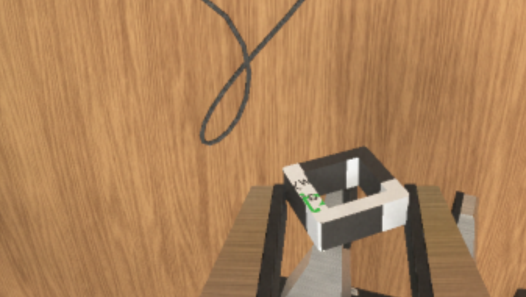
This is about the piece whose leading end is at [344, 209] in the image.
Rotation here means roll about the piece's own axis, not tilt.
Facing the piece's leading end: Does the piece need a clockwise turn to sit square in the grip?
no

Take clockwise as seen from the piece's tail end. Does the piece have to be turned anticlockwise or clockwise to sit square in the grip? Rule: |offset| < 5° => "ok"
clockwise

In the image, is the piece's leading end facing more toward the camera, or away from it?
away

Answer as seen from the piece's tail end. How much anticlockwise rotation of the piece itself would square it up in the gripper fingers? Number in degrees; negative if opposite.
-25

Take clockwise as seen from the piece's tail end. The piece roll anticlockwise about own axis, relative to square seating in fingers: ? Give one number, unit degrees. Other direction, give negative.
25
